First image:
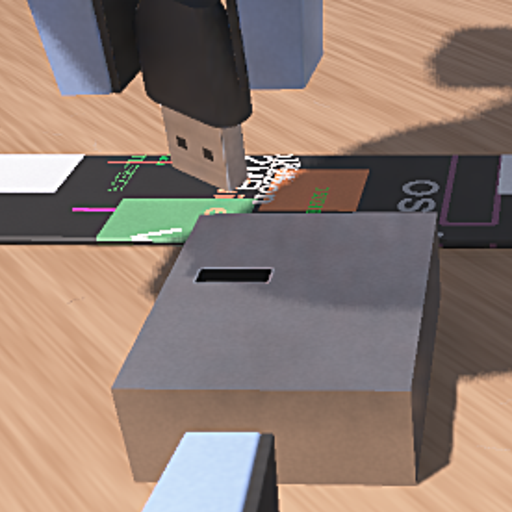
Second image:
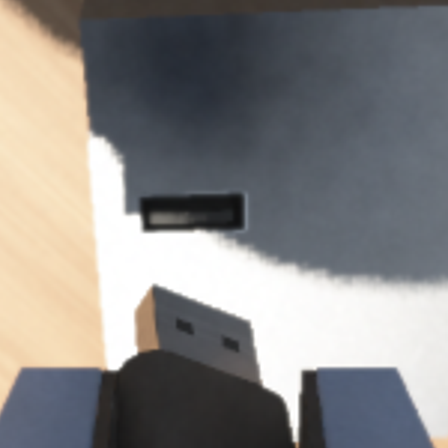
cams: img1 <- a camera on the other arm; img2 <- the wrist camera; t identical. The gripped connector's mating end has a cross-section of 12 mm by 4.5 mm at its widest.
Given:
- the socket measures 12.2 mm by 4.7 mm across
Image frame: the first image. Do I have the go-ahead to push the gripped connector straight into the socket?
Not yet. Tilt the gripped connector's rear end 11° away from the camera, pivoting on its leading end. Turn it 31° counterclockwise, as seen from its rear end. Shift the gripped connector 1.0 mm right and 2.7 mm away from the camera. Then slide it straight in.

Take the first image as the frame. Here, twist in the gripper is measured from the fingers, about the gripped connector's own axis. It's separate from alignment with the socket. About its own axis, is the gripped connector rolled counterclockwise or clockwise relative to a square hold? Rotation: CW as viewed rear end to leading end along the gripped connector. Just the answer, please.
clockwise
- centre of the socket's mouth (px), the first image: [233, 275]
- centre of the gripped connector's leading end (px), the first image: [210, 173]
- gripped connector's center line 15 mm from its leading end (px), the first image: [196, 85]
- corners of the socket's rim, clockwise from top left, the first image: [201, 268], [272, 268], [267, 282], [194, 283]
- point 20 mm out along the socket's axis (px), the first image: [215, 162]
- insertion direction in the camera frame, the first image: [0.05, 0.79, 0.61]
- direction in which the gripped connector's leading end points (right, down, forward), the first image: [0.00, 0.67, 0.74]
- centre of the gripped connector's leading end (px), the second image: [192, 315]
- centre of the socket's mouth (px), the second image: [191, 213]
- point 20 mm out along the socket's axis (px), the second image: [193, 293]
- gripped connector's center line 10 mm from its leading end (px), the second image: [200, 379]
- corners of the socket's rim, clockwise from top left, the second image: [138, 196], [244, 192], [244, 230], [140, 234]
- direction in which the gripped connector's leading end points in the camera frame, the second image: [-0.09, -0.67, 0.74]
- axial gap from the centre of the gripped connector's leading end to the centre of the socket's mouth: 19.4 mm
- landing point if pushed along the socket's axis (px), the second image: [190, 235]
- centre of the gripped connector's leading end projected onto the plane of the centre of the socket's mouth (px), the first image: [228, 284]
